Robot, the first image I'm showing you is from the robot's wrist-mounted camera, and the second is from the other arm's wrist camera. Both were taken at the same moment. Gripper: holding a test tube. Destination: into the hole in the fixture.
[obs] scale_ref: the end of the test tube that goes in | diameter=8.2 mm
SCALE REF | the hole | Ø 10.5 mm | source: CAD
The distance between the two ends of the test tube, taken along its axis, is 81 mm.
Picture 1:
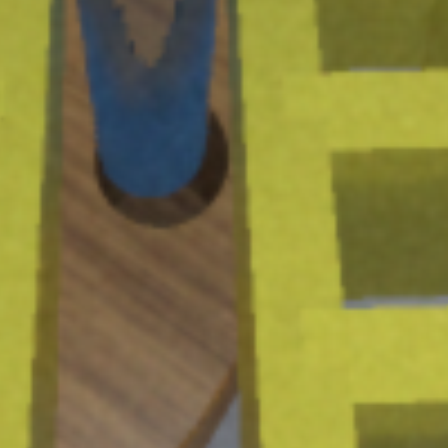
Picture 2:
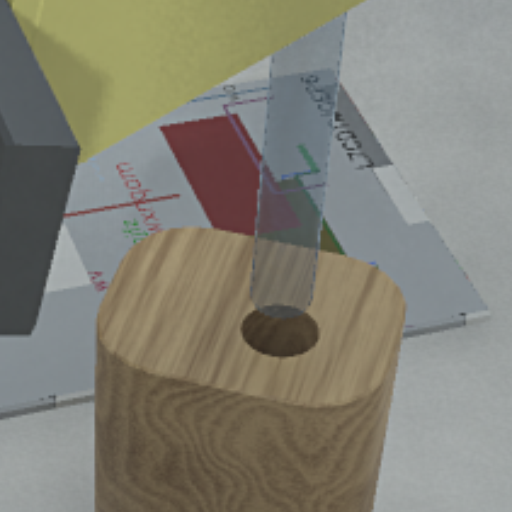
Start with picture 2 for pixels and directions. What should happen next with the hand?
It's lined up and straight, so slide it straight in.
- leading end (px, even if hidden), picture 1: [151, 142]
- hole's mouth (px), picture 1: [161, 155]
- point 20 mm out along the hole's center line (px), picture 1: [160, 91]
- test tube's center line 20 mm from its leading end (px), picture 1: [149, 73]
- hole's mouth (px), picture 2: [280, 330]
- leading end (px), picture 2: [280, 299]
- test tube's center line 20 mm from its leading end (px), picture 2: [293, 174]
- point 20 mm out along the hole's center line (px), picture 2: [292, 209]
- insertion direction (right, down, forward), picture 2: [-0.02, 0.65, 0.76]
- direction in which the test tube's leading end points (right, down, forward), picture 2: [-0.02, 0.65, 0.76]
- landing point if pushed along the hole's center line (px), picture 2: [278, 327]
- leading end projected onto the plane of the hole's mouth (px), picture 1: [151, 156]

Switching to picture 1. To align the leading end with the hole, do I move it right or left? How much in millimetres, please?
right, 0.7 mm

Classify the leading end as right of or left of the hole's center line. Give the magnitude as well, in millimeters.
left, 0.7 mm
